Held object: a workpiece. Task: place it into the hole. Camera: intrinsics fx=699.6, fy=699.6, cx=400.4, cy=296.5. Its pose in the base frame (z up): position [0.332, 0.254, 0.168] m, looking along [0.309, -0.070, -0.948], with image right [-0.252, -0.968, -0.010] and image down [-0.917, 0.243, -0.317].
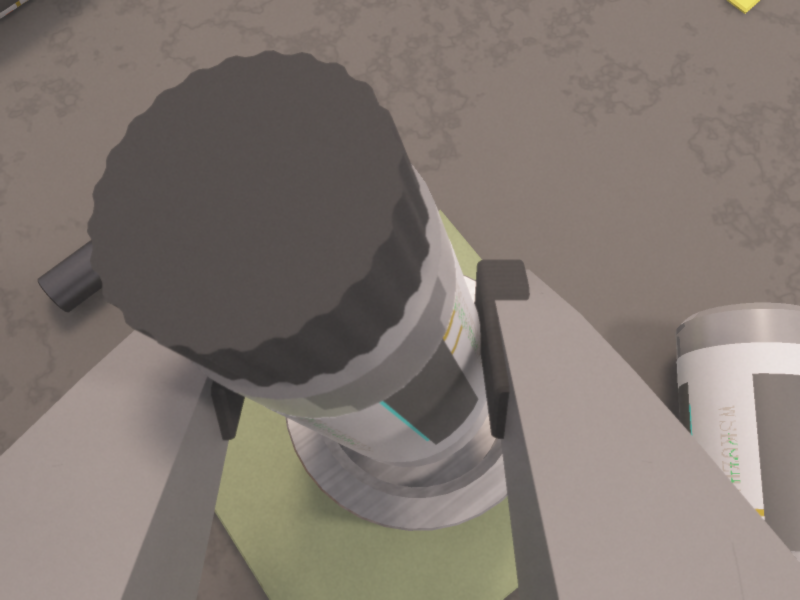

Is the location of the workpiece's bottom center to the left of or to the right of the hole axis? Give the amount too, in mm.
1 mm left
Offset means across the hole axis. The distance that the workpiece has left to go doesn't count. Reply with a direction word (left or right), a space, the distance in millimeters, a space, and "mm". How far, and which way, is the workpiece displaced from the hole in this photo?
left 1 mm
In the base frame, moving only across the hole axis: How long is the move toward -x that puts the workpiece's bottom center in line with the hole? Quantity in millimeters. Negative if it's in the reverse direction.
1
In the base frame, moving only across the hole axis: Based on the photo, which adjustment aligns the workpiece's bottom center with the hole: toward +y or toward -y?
-y
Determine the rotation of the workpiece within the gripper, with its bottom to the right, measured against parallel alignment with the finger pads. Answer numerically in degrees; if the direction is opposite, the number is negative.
12
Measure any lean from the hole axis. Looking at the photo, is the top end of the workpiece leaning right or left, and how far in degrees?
Left, 12°
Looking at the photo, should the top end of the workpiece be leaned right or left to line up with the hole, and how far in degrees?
Right, 12°
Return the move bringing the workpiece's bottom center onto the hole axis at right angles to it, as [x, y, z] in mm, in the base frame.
[-0.8, -0.7, 0.0]
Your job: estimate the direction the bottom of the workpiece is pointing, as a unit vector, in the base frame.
[-0.08, -0.20, -0.98]
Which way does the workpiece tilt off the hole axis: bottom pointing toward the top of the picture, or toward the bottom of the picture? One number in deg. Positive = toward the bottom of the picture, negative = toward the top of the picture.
2
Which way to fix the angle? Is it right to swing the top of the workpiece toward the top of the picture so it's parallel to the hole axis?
No
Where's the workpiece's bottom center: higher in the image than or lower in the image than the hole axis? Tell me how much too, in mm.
1 mm higher
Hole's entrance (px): [416, 390]
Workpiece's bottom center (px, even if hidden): [411, 381]
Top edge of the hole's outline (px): [416, 301]
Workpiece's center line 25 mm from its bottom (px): [377, 343]
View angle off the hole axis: 11 degrees
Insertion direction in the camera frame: [0.01, 0.32, 0.95]
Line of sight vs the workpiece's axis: 18 degrees
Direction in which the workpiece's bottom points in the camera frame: [0.22, 0.34, 0.91]
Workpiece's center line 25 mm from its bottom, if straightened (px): [412, 347]
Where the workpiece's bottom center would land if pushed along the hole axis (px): [411, 386]
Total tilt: 12 degrees
